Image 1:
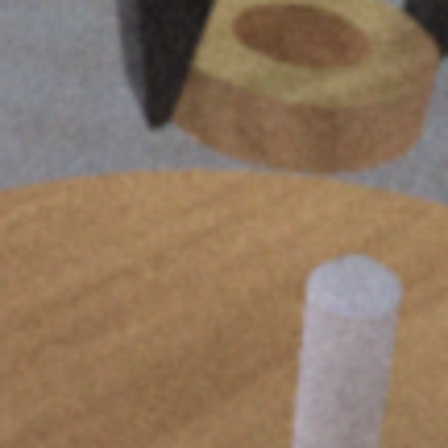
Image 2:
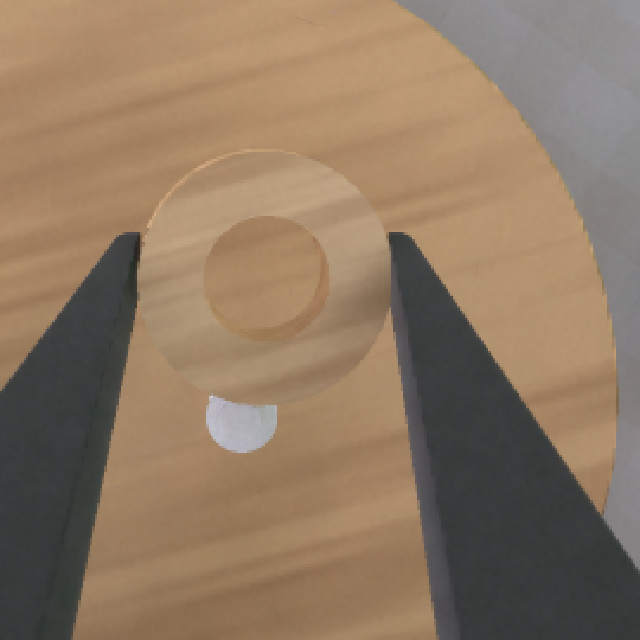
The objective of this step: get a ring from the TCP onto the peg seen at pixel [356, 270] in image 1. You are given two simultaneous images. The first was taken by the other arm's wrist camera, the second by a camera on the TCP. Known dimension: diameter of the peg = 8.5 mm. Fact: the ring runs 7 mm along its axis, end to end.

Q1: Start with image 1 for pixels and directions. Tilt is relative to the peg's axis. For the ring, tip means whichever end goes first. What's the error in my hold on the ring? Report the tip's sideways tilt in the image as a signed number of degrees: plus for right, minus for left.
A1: -5°

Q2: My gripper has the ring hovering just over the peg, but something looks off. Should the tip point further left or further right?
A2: Further right.

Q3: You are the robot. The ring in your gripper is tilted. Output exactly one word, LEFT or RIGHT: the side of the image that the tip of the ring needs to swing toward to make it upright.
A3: RIGHT

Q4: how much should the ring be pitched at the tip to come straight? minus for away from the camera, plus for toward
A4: -3°

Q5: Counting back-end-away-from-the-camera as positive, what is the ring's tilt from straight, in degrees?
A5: 3 degrees

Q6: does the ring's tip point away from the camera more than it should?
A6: no

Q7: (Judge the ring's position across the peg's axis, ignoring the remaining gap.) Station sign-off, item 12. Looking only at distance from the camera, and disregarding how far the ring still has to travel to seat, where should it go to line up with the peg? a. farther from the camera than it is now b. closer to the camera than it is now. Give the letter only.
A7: b

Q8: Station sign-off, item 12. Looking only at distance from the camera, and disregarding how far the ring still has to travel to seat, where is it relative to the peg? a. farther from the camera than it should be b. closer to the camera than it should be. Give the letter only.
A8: a

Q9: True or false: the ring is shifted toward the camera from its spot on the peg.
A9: False

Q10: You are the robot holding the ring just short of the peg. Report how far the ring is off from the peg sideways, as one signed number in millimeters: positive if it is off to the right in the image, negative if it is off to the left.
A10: -7.7 mm
